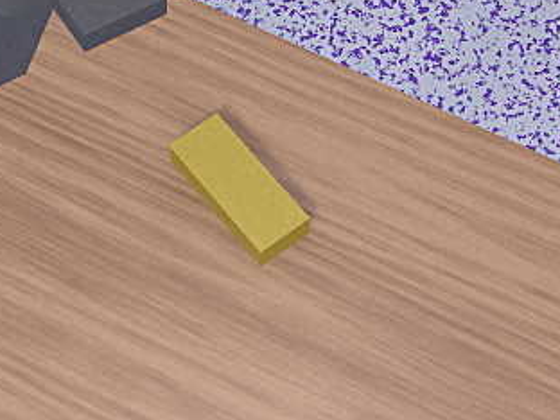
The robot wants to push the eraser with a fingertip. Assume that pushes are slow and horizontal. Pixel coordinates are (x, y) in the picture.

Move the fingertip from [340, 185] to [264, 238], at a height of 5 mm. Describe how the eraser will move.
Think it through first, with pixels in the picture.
In the picture, it goes mostly left.
The center of mass is at [238, 188].
The push's line passes below the center of mass.
Pushing left, below the center of mass, turns it clockwise.
Answer: It slides, and turns clockwise by about 35° (seen from above).
